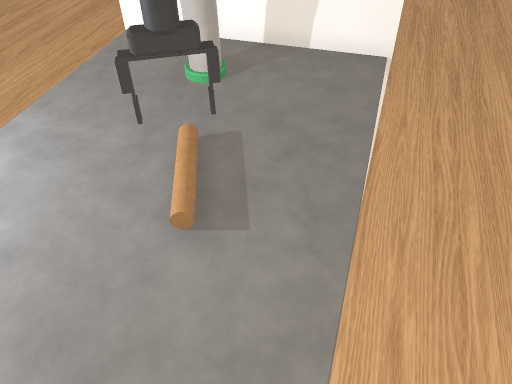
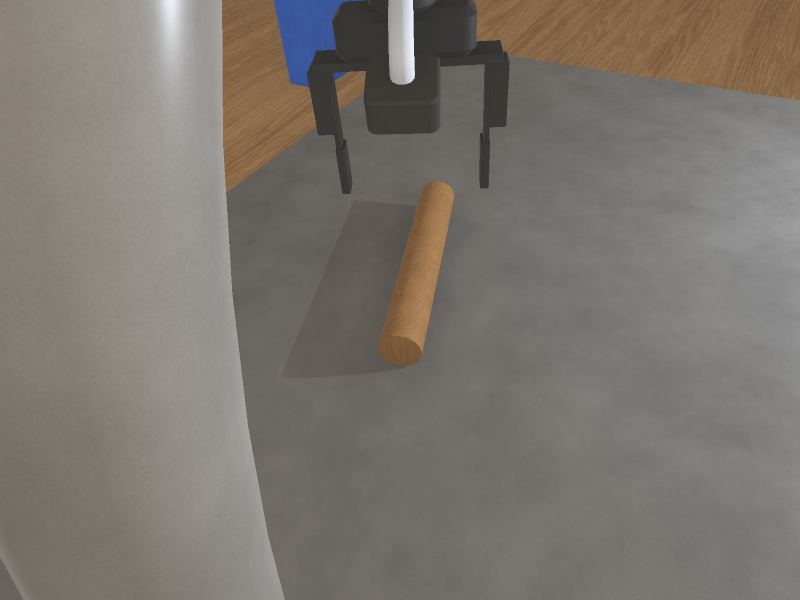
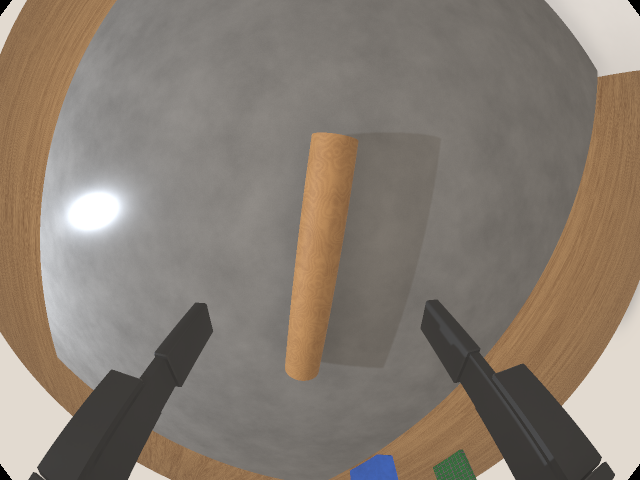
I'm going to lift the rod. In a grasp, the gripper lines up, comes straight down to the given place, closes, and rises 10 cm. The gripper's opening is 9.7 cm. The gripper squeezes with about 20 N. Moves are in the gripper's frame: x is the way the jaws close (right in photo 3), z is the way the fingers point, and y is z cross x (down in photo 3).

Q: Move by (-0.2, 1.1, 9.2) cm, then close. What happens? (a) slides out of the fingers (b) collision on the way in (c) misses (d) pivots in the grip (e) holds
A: e

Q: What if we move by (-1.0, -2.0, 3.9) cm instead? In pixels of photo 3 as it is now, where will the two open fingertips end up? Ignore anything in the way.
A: (214, 251) and (383, 249)

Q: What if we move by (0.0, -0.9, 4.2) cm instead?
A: (234, 267) and (397, 265)

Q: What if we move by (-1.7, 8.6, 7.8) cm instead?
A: (244, 349) and (353, 350)

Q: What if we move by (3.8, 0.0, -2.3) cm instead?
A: (288, 356) and (511, 329)

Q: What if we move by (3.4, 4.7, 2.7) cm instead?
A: (293, 358) and (439, 347)

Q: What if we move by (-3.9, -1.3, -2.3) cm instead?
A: (111, 309) and (345, 327)

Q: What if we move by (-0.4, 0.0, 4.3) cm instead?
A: (230, 279) and (388, 278)

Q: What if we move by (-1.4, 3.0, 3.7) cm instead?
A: (220, 324) and (370, 325)
